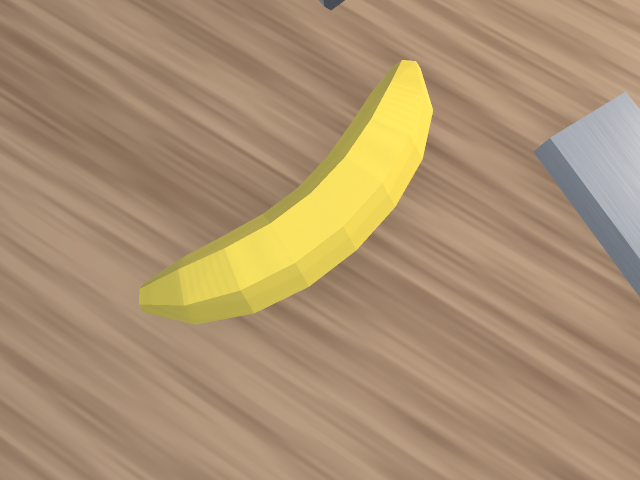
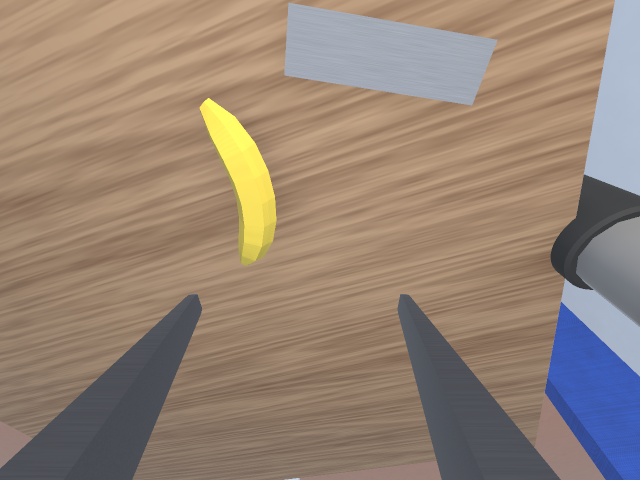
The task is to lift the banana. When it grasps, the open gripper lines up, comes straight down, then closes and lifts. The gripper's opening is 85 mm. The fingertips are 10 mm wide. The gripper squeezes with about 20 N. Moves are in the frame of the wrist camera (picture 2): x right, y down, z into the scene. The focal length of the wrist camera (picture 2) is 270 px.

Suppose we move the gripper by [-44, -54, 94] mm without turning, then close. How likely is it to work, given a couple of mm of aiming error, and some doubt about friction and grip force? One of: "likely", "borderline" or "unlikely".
borderline
